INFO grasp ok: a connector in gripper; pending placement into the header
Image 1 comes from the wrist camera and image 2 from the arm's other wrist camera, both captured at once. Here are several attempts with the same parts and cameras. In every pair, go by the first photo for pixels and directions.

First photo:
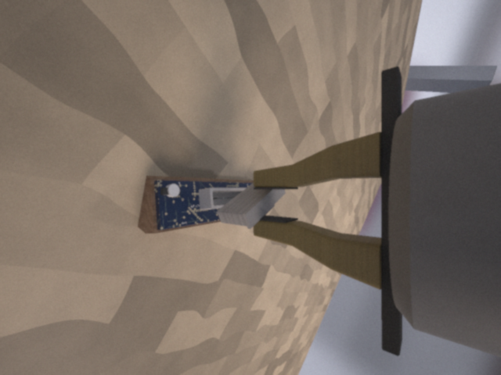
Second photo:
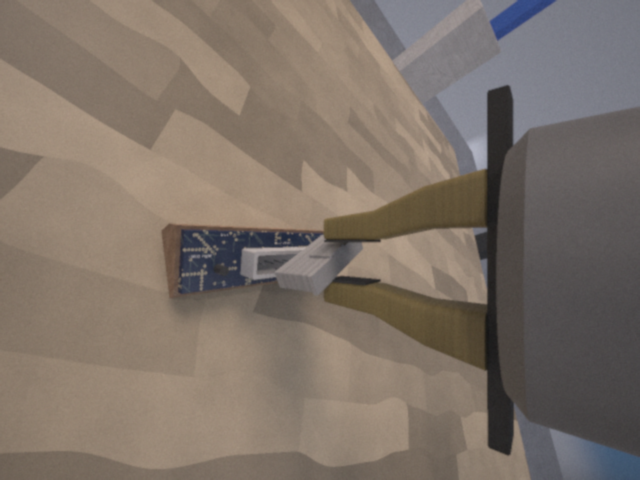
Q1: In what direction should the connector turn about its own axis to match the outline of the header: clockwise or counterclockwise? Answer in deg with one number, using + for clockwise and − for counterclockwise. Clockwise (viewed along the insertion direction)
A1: 26
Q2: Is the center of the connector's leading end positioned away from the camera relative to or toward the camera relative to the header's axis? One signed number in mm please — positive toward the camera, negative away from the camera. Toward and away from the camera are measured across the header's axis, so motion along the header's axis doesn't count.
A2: 3
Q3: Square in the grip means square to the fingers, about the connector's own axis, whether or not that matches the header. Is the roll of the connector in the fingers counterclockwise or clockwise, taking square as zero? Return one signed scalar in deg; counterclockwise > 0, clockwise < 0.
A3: 26
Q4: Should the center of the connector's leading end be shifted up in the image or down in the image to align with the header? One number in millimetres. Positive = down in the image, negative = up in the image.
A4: -3
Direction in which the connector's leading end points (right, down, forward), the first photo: [-0.78, 0.00, 0.63]
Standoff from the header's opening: 6 mm

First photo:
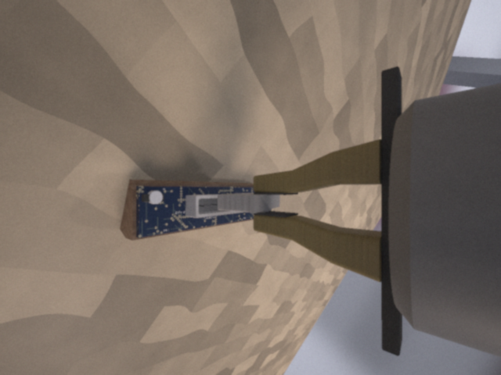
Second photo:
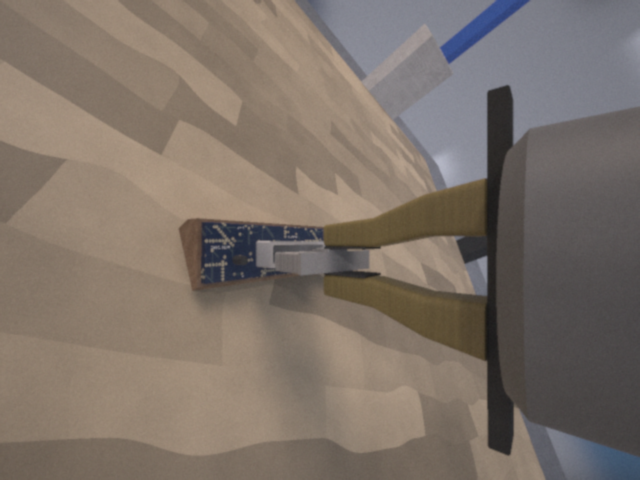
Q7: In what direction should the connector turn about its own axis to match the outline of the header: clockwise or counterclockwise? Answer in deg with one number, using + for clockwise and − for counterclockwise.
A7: 0
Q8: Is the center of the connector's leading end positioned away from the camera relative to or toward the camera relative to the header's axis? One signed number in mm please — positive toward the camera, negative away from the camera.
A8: -2
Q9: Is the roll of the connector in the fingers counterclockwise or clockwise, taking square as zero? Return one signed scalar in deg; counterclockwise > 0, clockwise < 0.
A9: 0
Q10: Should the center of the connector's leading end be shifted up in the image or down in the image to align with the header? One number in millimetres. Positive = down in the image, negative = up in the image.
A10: 3
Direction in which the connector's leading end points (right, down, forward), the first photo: [-0.90, -0.02, 0.43]
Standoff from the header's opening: 7 mm

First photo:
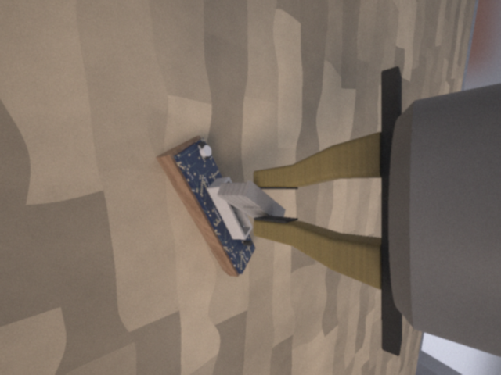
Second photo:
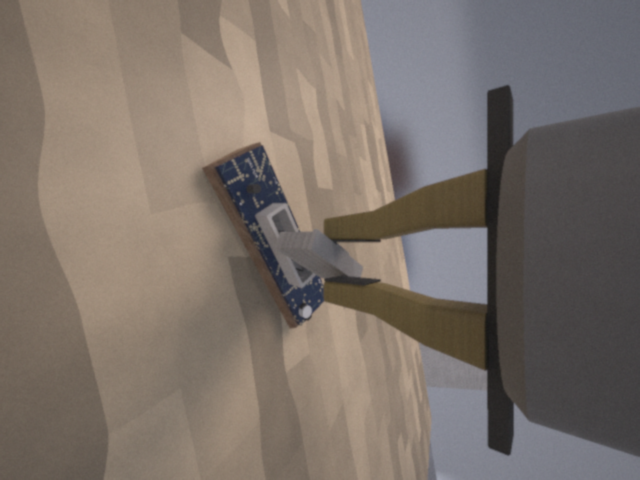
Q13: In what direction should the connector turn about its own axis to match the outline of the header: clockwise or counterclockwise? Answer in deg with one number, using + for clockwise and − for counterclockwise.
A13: 31
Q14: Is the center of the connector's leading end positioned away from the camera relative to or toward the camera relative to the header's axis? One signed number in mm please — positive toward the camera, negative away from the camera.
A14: 3
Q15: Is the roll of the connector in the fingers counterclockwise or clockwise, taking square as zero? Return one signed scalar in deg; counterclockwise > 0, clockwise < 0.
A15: -26
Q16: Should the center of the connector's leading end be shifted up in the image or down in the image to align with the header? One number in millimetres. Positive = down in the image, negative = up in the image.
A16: 4
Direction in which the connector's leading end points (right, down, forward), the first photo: [-0.78, 0.00, 0.63]
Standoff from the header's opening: 4 mm

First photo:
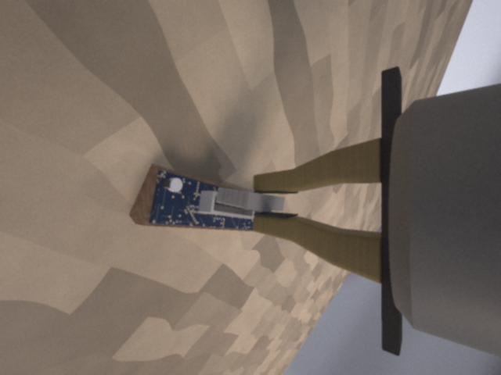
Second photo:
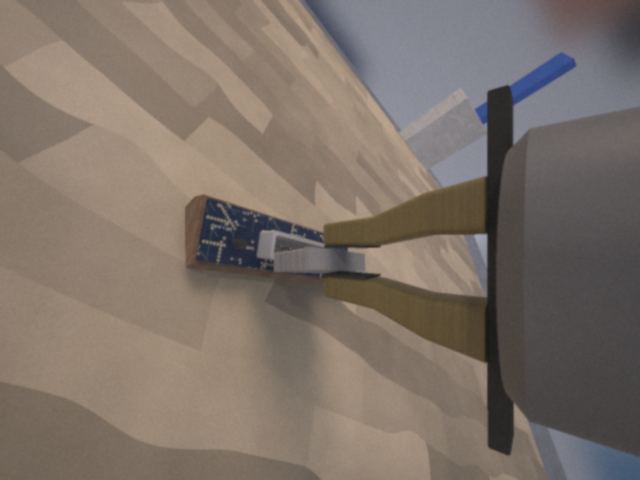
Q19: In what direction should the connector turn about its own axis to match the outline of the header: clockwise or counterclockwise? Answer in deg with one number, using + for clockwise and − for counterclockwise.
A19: 5
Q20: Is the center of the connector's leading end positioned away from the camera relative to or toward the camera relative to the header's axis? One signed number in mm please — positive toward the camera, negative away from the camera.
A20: -1
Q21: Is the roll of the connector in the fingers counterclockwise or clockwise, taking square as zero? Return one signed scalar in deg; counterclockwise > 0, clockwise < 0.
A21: -6
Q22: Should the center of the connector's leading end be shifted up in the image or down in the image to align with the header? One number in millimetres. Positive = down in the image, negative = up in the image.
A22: 6
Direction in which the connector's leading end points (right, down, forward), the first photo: [-0.80, -0.12, 0.58]
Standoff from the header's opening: 1 mm

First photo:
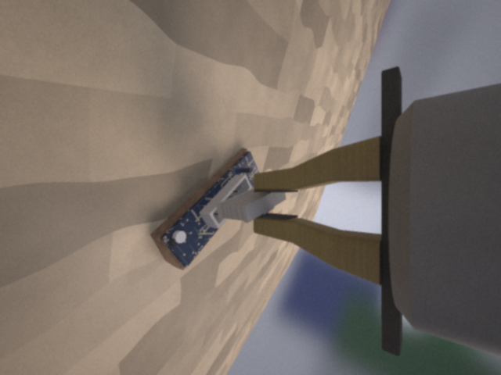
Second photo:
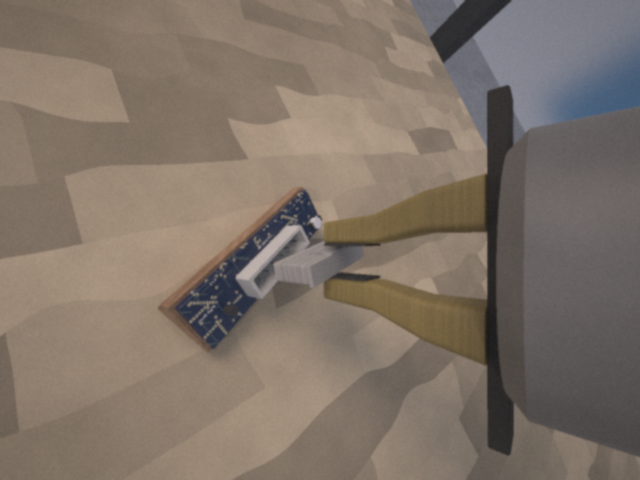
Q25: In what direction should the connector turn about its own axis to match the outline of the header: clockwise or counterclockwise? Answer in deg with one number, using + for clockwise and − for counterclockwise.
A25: -22
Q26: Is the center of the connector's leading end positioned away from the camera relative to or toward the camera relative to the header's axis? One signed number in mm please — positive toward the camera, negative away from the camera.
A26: 5
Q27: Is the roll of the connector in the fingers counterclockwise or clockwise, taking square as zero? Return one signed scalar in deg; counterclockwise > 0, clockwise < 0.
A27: 15
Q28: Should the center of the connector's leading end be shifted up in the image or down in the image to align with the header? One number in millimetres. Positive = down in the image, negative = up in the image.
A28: -1
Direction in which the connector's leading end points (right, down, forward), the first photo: [-0.78, 0.00, 0.63]
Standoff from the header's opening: 10 mm
